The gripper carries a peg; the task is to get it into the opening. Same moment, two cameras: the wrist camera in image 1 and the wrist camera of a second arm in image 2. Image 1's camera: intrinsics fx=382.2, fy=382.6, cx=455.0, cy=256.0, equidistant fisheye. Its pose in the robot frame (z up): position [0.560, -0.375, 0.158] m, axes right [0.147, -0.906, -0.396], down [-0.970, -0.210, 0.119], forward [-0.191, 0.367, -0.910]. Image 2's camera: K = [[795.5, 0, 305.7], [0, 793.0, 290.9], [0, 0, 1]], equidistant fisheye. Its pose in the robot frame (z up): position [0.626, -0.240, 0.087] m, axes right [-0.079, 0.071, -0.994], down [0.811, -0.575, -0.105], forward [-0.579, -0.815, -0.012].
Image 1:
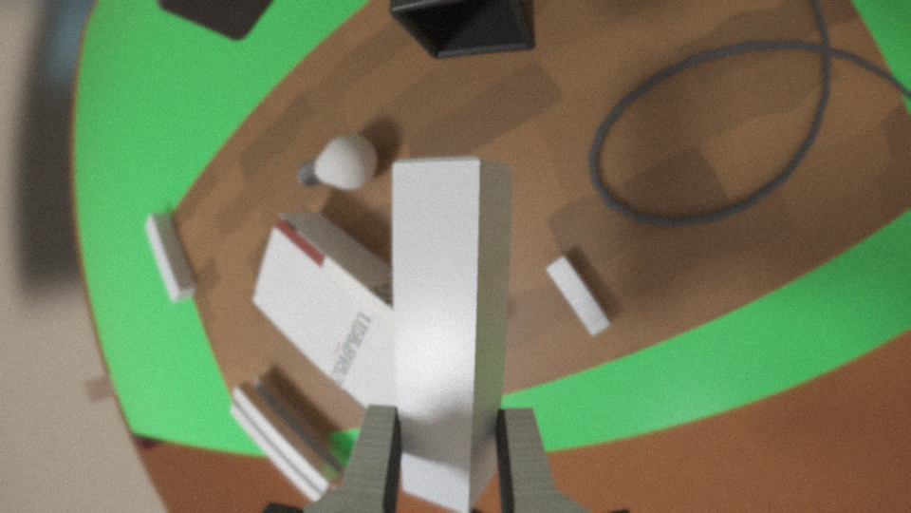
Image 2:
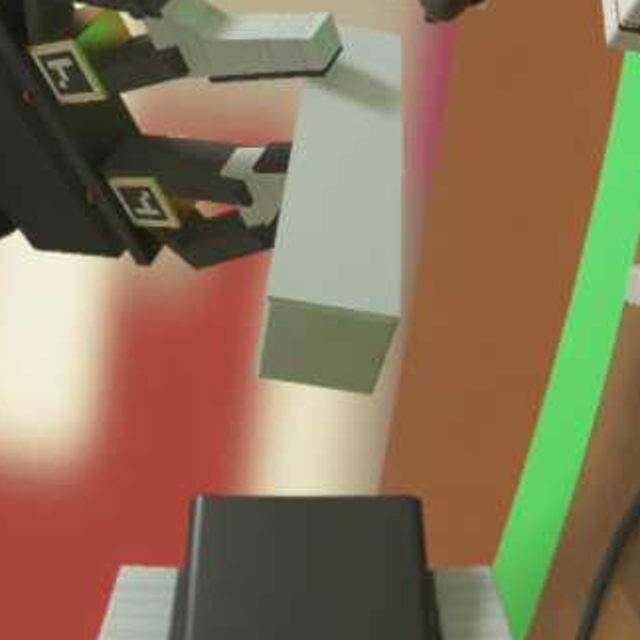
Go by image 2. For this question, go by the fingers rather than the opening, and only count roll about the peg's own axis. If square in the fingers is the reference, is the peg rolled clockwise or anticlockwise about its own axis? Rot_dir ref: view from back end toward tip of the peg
anticlockwise
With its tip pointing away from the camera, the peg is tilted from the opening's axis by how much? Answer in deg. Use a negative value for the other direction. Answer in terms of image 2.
1
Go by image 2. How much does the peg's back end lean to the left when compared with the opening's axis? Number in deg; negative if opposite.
-5
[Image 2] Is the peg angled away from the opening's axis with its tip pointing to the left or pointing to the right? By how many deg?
left, 5 degrees
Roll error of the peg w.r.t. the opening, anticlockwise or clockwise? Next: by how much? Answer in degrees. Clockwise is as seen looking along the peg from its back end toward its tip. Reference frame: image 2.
anticlockwise, 8 degrees
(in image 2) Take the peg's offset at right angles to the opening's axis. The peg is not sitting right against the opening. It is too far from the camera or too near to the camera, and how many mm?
Too near to the camera, by 2.9 mm.
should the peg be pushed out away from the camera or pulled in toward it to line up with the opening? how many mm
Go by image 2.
pushed out away from the camera, 2.9 mm
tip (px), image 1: (456, 161)
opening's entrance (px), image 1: (468, 29)
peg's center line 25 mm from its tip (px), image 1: (454, 276)
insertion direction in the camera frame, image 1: [0.02, -1.00, -0.07]
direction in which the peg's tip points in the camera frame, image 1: [0.02, -0.99, -0.16]
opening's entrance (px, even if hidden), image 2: (306, 545)
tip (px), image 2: (322, 352)
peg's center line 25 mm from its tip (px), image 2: (333, 238)
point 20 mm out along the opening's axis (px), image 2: (306, 421)
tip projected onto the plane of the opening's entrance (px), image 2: (325, 535)
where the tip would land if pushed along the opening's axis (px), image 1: (458, 36)
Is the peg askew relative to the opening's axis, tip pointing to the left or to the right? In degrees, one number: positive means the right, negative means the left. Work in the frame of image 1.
0
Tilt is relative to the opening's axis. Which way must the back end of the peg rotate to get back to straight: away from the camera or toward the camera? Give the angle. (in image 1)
Toward the camera, 5°
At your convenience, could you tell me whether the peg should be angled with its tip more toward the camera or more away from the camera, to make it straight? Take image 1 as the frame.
Away
